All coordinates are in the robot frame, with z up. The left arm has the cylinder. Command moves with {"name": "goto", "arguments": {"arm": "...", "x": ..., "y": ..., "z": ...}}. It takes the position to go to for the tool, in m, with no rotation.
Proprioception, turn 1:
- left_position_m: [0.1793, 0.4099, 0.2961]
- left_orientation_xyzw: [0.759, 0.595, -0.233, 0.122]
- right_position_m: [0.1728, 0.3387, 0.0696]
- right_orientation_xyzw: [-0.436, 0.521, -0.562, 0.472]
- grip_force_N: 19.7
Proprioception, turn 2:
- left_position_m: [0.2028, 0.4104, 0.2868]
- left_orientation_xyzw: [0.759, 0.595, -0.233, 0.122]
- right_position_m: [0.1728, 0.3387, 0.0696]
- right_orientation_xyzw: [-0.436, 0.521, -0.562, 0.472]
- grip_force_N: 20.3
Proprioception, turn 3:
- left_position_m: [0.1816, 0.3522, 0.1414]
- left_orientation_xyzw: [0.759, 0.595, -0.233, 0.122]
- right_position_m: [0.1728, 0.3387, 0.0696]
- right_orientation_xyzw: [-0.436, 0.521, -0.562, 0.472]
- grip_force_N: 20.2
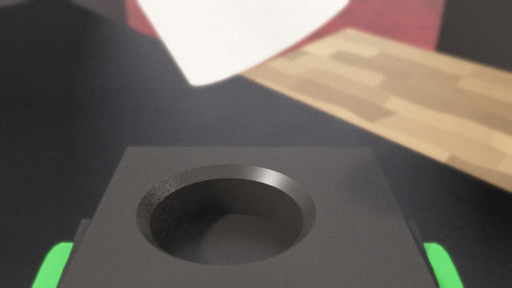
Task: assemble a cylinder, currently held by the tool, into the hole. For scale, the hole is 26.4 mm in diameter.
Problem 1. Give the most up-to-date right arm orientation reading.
[-0.436, 0.521, -0.562, 0.472]
